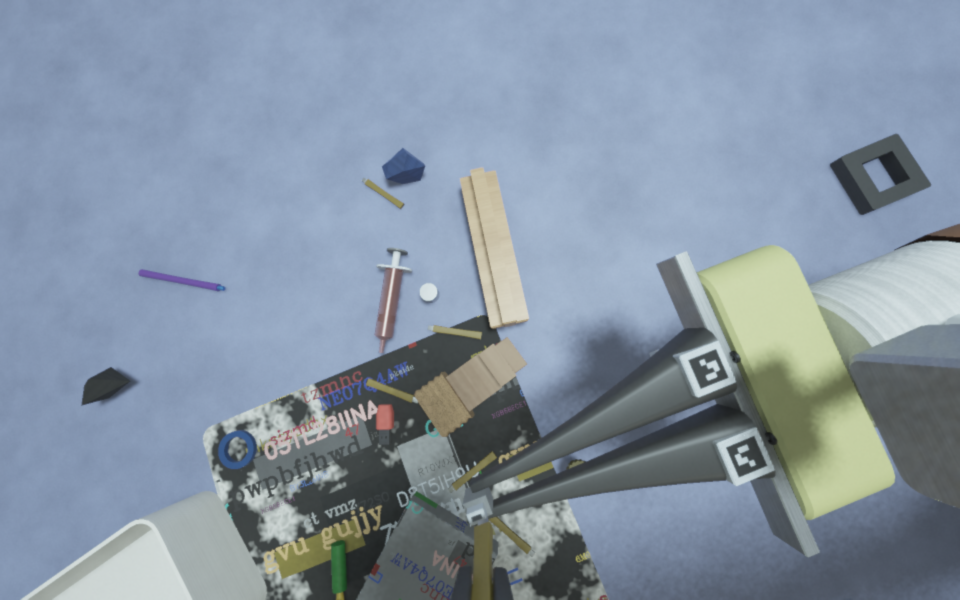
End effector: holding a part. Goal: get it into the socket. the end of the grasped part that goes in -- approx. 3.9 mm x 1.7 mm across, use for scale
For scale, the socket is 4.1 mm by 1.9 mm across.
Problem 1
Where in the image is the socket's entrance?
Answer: [476, 517]

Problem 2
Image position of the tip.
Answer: [483, 521]

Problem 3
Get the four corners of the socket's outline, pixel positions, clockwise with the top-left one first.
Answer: [470, 517], [480, 513], [482, 518], [472, 522]

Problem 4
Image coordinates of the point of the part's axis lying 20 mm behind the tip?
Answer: [482, 557]

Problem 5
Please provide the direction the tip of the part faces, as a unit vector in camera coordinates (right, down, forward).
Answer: [0.02, 0.01, 1.00]

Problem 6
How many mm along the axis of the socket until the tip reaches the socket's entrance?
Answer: 5.6 mm

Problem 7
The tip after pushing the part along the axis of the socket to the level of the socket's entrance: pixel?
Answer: [484, 514]

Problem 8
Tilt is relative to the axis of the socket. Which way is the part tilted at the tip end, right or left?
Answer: Left

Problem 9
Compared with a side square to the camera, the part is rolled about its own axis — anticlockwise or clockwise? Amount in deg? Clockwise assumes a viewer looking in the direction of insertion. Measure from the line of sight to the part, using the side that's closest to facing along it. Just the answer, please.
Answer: 22° anticlockwise

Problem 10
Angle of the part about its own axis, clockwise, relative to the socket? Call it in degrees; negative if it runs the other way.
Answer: 0

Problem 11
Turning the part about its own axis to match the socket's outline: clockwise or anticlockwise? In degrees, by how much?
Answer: 0°

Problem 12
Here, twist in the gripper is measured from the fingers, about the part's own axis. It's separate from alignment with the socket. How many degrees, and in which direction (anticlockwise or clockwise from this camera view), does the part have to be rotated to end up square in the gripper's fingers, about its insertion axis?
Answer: 22°, clockwise

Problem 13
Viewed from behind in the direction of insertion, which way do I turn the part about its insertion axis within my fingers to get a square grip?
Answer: Clockwise

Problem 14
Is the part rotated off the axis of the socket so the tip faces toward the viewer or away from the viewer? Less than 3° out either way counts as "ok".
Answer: Toward

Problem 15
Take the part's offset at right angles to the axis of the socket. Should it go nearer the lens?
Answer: No

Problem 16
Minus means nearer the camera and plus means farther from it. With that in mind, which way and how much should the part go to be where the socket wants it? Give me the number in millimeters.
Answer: +1.4 mm
